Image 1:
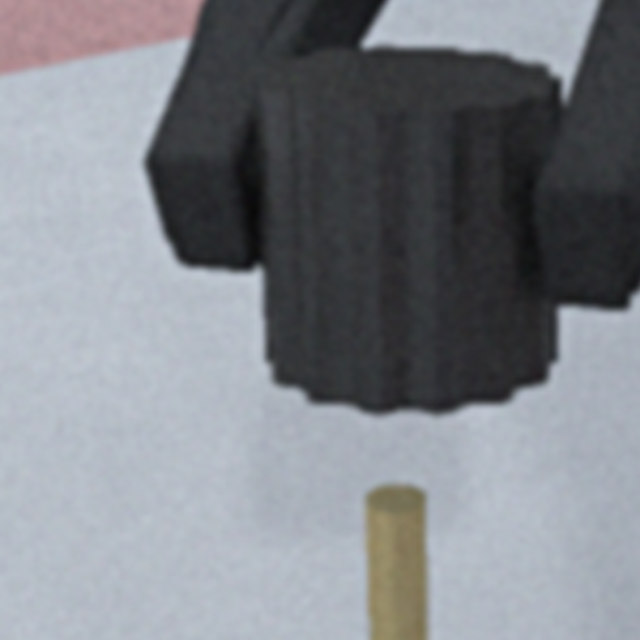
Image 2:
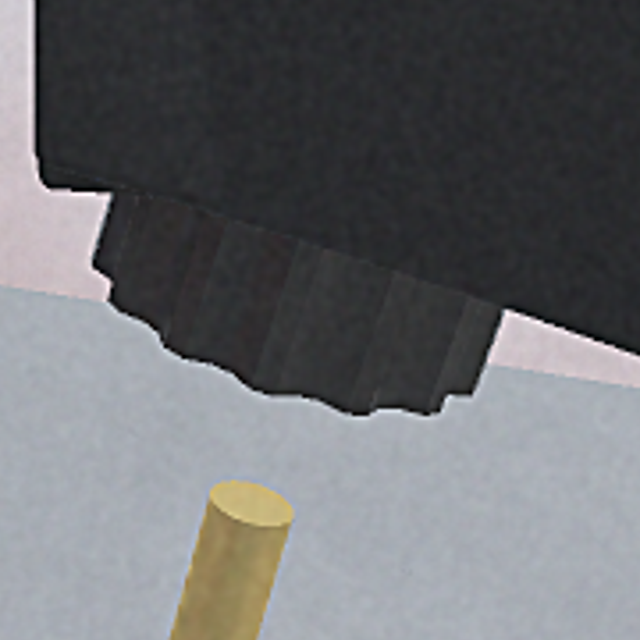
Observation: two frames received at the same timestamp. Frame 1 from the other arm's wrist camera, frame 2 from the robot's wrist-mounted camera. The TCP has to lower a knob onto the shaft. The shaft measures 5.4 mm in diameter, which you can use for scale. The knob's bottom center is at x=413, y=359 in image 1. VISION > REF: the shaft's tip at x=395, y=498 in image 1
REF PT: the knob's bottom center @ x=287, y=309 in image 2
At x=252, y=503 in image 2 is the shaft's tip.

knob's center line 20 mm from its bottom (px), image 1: x=410, y=125
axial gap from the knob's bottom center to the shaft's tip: 13.5 mm
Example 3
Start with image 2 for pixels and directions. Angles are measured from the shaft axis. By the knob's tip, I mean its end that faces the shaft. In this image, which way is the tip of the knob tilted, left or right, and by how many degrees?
Left, 3 degrees
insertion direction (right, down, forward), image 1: [-0.03, 0.91, 0.40]
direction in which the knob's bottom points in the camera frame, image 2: [-0.29, 0.91, 0.29]
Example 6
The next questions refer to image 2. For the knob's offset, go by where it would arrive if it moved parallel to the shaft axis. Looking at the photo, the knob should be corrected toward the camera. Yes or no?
No
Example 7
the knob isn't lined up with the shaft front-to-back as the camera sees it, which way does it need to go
back, away from the camera
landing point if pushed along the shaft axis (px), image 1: x=416, y=500
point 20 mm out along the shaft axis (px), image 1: x=390, y=284
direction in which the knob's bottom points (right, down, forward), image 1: [-0.04, 0.93, 0.36]
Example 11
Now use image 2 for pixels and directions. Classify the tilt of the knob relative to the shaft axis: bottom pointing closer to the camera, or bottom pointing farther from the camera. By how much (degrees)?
farther, 2 deg
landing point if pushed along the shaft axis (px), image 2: x=230, y=507
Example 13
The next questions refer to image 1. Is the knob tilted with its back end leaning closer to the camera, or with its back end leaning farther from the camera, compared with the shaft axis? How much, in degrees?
farther, 3 deg
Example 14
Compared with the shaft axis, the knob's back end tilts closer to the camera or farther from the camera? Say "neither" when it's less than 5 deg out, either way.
neither
